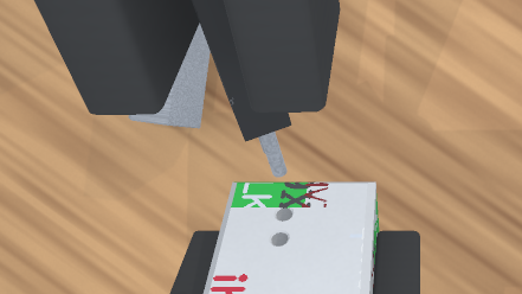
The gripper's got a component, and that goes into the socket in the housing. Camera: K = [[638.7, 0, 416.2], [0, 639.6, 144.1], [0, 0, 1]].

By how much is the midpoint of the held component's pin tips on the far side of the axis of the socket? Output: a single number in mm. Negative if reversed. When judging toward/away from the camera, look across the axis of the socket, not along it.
-4
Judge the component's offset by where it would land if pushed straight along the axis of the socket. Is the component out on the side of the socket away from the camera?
No
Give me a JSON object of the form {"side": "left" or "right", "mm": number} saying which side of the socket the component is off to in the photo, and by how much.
{"side": "right", "mm": 1}
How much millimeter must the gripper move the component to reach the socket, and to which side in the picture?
1 mm to the left
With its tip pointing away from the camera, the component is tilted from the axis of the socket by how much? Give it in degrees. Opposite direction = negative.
-3.3
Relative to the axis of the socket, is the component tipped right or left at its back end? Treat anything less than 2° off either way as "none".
Left
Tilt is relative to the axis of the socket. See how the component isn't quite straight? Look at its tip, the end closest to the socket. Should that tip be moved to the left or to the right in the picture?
Left
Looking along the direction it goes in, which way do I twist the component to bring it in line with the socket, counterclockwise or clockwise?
Twist it 25.1° clockwise.
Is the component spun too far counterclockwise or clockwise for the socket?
Counterclockwise
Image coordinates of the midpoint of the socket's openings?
(281, 225)
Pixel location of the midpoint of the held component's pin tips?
(274, 160)
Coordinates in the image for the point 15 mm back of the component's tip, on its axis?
(247, 76)
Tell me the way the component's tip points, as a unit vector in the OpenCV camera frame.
[0.08, 0.72, 0.69]
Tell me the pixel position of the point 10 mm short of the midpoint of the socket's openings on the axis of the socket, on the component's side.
(271, 186)
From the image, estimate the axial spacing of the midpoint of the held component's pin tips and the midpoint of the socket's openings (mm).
19
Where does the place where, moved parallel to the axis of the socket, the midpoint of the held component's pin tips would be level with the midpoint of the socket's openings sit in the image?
(293, 240)
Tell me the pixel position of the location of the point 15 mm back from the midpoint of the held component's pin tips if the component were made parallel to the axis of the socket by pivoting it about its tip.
(255, 79)
